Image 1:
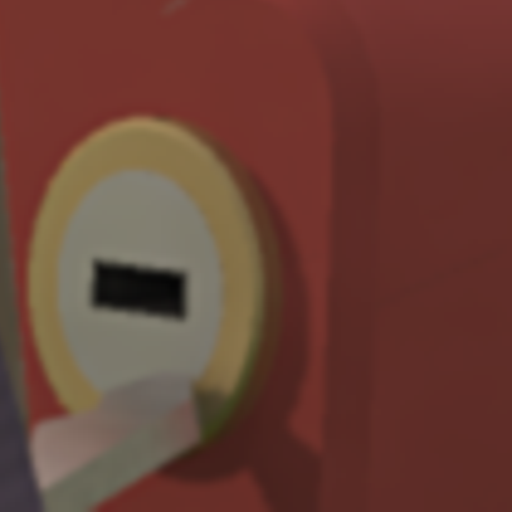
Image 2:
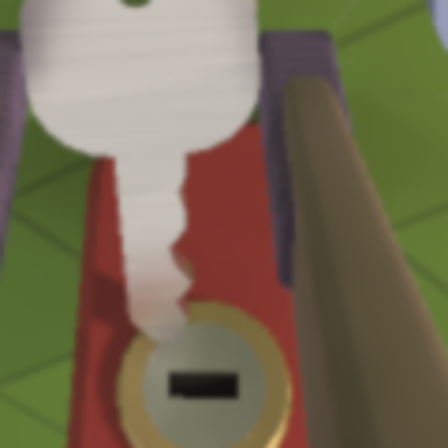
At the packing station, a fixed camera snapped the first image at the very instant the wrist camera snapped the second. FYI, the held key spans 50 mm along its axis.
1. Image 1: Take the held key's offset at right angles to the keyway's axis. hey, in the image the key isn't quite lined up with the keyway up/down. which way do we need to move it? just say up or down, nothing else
up

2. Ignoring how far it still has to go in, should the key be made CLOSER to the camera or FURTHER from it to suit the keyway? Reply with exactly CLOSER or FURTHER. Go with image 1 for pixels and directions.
FURTHER

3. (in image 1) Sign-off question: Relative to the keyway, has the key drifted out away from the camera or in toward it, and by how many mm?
In toward the camera, 3.3 mm

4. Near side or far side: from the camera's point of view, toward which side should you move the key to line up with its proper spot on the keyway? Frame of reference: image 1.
Far side

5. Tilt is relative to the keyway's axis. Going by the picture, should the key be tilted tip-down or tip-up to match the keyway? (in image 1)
tip-down
